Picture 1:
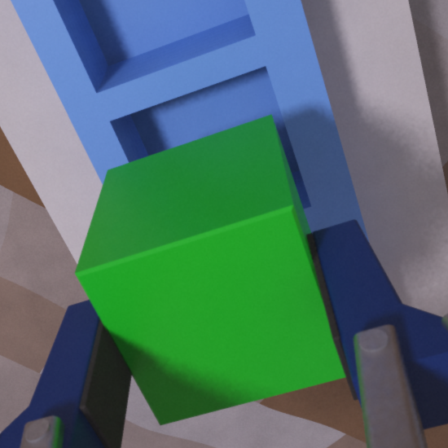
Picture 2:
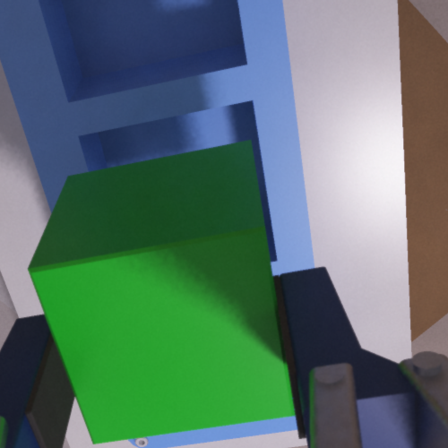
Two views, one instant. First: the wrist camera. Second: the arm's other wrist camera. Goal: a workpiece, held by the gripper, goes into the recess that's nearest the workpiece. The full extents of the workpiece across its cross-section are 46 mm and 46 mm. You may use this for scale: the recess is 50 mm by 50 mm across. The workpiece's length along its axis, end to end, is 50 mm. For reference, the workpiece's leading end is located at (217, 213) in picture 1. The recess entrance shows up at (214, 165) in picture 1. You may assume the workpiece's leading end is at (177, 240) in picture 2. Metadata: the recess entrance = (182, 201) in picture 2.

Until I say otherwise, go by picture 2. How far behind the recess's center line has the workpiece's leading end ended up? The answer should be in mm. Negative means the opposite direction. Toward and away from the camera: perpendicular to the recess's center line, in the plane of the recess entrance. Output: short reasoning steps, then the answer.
Picture 2: leading end at (177, 240), recess at (182, 201)
Picture 1: leading end at (217, 213), recess at (214, 165)
Let g be the gap along the axis, d the offset away from picture 2's camera, and s the offset to the right in picture 2
s ≈ -0.5 mm
In picture 2 it looks 10.2 mm out along the axis: 0.38 g + 0.92 d = 10.2
In picture 1 it looks 13.4 mm out along the axis: 0.43 g - 0.9 d + 0.03 s = 13.4
Solving: g = 29.2 mm, d = -1.0 mm
=> -1.0

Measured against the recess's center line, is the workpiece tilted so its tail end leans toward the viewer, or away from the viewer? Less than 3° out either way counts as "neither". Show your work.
Leading end at (177, 240)
50 mm back along its center line: (169, 348)
If it were straight, that would be at (168, 347)
The difference has a component of 1.4 px away from the viewer
At about 4.04 px/mm, that's 1.4 / 4.04 = 0.3 mm
Its tail end leans asin(0.3 / 50) = 0° that way
=> neither
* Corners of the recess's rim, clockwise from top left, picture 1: (109, 121), (265, 65), (311, 206), (170, 250)
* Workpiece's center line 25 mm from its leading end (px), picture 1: (218, 263)
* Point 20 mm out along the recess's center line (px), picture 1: (214, 194)
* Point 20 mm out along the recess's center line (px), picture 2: (180, 229)
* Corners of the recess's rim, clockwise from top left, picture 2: (78, 136), (253, 100), (277, 261), (122, 287)
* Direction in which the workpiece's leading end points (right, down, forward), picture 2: [0.03, -0.56, 0.83]
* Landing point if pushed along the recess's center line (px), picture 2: (181, 198)
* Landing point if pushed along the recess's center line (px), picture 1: (215, 168)

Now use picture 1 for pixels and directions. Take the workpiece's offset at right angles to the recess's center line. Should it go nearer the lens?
Yes

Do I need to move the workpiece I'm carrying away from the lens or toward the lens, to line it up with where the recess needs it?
I need to move it toward the lens.

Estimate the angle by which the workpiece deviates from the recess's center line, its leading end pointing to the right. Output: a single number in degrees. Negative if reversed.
0
